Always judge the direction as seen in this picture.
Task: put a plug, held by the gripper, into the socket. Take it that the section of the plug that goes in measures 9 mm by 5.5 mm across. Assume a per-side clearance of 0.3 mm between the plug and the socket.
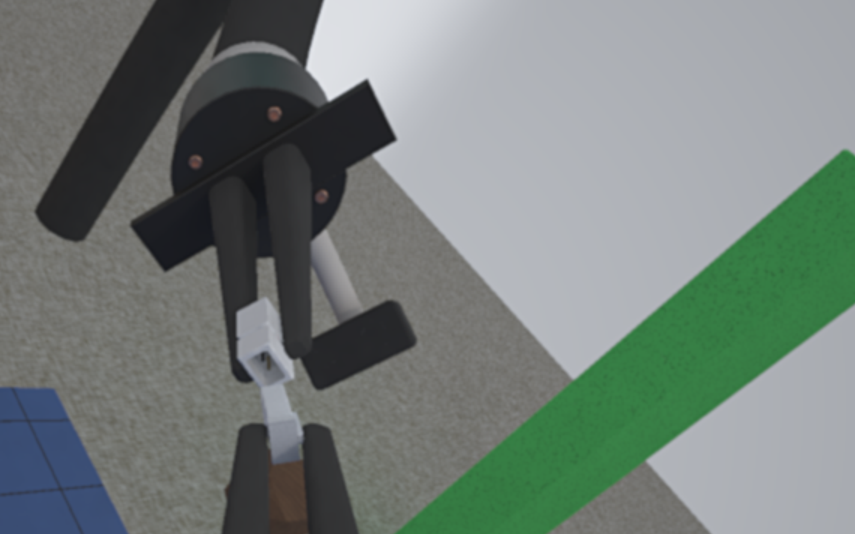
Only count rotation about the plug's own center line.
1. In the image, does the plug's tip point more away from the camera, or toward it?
away
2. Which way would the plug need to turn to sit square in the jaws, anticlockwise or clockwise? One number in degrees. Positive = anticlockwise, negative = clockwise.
-7
